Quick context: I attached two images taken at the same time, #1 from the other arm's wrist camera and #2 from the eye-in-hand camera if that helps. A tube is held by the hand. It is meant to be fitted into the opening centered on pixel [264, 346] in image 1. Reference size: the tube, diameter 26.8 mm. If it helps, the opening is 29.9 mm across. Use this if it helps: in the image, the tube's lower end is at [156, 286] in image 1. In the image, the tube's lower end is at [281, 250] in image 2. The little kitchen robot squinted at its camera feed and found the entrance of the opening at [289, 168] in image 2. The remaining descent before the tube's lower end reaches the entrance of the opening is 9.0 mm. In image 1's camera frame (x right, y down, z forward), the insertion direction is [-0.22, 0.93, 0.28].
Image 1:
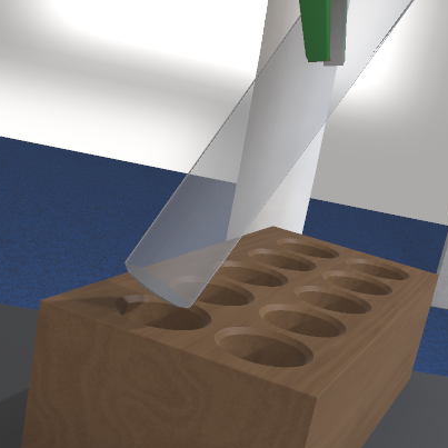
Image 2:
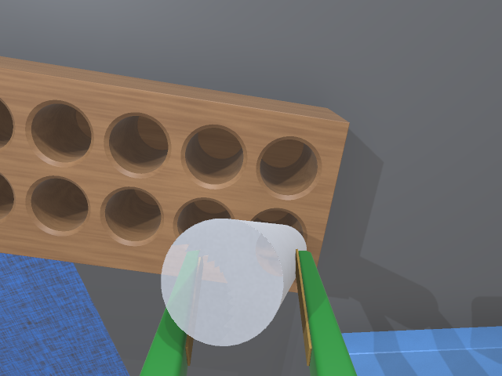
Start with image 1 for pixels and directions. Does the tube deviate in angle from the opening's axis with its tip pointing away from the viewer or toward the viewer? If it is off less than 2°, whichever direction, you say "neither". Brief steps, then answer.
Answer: If it were straight, the tube would be seen about 72° from end-on
It's seen about 77° from end-on
Its tail end leans 77 - 72 = 5° away from the viewer, so its tip points toward the viewer
Answer: toward

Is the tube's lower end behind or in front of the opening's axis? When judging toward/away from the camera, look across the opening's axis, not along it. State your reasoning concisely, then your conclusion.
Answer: Image 1: tip at [156, 286], opening at [264, 346]
Image 2: tip at [281, 250], opening at [289, 168]
Let g be the gap along the axis, d the offset away from image 1's camera, and s the offset to the right in image 1
s ≈ -39.4 mm
In image 1 it looks 12.1 mm out along the axis: 0.94 g + 0.35 d + 0.03 s = 12.1
In image 2 it looks -18.3 mm across the axis (right is positive): -0.99 d + 0.12 s = -18.3
Solving: g = 9.0 mm, d = 13.7 mm
Answer: behind
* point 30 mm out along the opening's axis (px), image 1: [283, 261]
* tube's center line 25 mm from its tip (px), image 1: [199, 227]
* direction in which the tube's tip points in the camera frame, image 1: [-0.60, 0.79, 0.14]
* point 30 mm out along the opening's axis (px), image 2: [295, 186]
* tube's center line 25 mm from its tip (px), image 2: [275, 252]
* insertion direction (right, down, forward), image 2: [-0.01, -0.30, 0.95]
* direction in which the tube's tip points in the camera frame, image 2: [0.17, 0.09, 0.98]
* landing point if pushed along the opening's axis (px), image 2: [279, 242]
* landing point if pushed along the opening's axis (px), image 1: [152, 310]

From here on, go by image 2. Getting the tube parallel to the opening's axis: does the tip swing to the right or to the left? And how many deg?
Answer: 4° left

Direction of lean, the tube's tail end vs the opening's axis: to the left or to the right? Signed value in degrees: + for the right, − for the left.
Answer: -4
